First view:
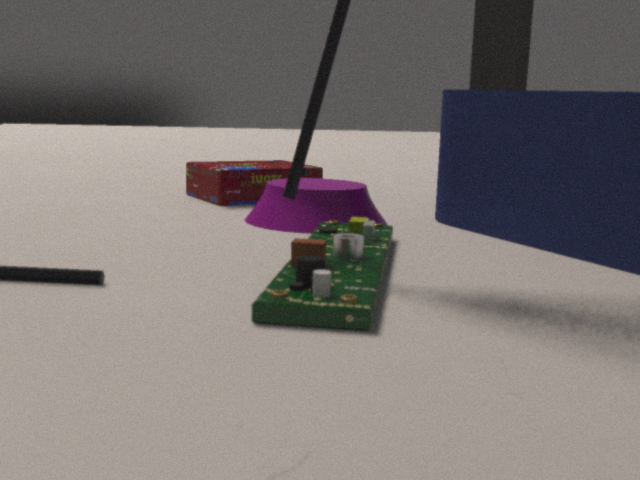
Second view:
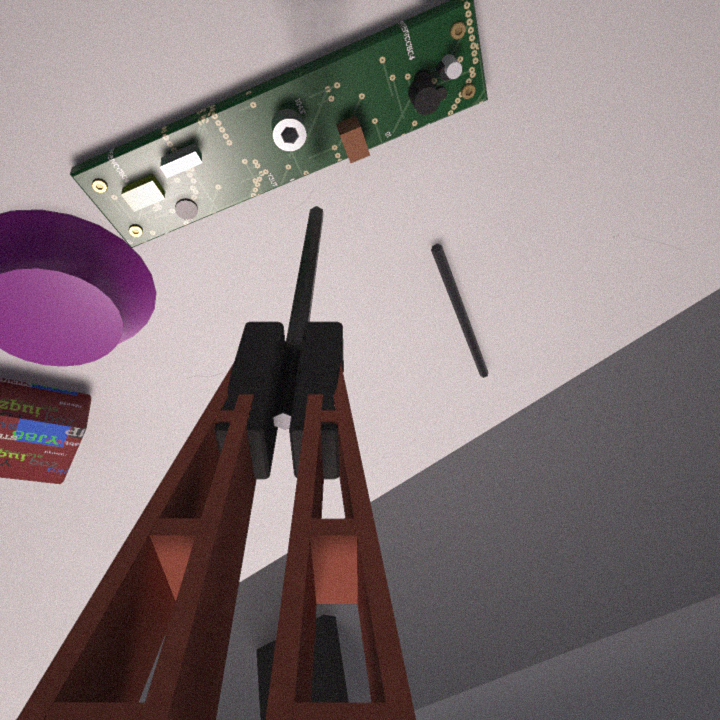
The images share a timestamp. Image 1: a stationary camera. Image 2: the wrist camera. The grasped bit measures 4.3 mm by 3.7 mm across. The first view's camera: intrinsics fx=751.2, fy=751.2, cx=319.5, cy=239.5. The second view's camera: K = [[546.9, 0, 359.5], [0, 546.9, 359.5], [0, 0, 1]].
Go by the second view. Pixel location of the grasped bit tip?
(316, 212)
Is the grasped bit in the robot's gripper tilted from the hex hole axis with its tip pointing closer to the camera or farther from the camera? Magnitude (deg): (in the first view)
Closer, 5°
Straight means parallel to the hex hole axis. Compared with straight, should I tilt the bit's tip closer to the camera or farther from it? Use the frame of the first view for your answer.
Farther from the camera.
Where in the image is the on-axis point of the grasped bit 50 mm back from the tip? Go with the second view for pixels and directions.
(301, 307)
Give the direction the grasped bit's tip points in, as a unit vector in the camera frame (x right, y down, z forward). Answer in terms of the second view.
[0.00, -0.61, 0.79]
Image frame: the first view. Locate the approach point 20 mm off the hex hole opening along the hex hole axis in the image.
(351, 168)
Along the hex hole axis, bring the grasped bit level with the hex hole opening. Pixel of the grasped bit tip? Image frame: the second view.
(312, 193)
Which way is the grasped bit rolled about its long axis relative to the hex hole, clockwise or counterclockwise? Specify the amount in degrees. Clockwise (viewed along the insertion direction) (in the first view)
Clockwise, 19°
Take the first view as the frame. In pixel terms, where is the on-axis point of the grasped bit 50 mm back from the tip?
(334, 33)
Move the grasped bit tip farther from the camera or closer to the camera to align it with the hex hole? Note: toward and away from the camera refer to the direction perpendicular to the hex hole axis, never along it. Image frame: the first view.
Closer
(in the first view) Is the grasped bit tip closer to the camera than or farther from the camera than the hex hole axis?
Farther
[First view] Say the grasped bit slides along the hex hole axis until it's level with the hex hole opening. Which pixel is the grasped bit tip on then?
(287, 231)
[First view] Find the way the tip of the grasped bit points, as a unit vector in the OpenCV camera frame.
[-0.28, 0.96, 0.10]
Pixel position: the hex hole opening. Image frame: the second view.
(289, 135)
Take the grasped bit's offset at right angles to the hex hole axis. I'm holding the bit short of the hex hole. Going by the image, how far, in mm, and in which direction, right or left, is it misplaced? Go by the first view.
18 mm, left
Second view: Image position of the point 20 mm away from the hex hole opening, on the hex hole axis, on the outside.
(298, 173)
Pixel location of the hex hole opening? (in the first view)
(348, 236)
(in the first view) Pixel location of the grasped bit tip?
(288, 198)
